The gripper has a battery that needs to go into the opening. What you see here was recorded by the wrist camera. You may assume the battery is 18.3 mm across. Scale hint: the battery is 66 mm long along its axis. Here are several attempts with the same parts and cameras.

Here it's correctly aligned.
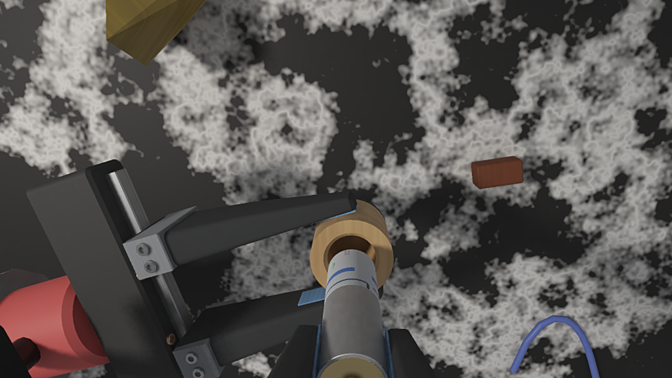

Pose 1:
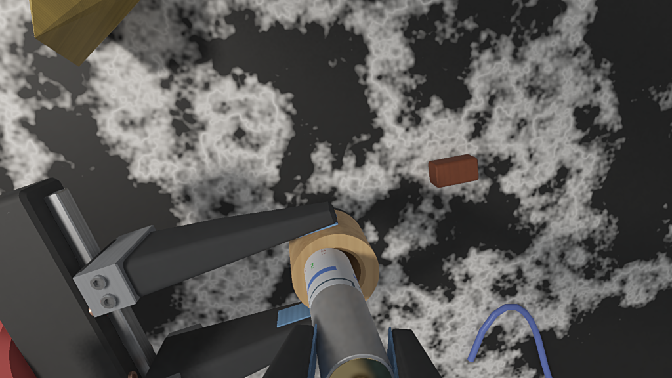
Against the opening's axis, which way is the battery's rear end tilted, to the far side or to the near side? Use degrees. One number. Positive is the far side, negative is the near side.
0
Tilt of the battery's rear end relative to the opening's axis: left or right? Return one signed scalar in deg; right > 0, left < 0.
0
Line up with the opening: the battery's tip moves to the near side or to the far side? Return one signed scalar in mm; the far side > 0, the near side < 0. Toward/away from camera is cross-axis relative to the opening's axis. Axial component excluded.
4
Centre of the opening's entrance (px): [336, 275]
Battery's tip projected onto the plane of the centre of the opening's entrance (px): [327, 269]
